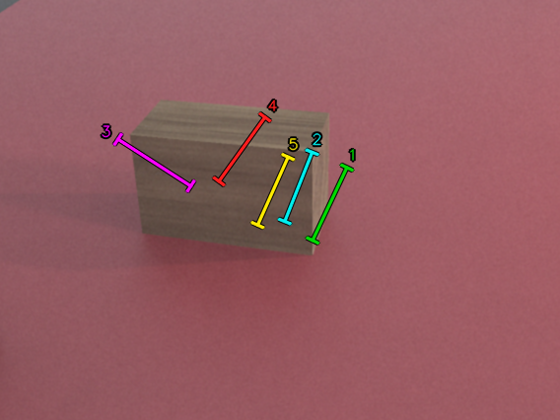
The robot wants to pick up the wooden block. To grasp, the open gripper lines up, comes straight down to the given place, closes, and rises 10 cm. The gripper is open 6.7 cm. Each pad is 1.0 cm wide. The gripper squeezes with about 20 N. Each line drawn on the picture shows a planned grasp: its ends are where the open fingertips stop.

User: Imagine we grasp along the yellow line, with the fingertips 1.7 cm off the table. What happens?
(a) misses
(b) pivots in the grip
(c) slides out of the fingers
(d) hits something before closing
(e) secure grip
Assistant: e
